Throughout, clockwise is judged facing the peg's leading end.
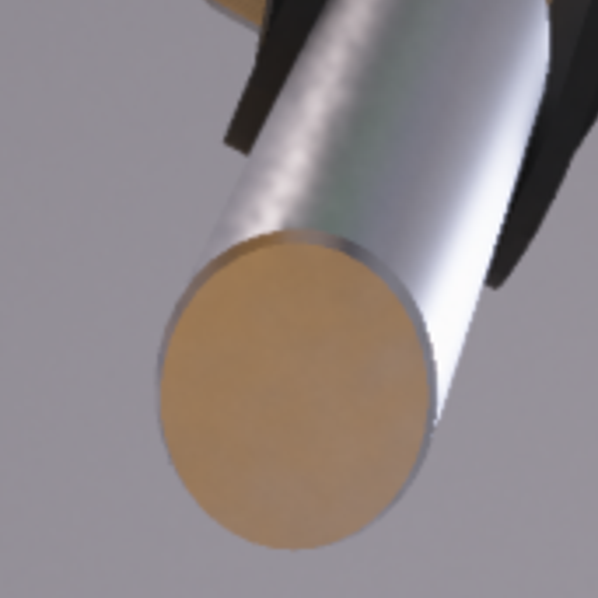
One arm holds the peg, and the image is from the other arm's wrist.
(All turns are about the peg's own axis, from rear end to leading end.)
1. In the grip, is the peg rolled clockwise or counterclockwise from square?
Counterclockwise
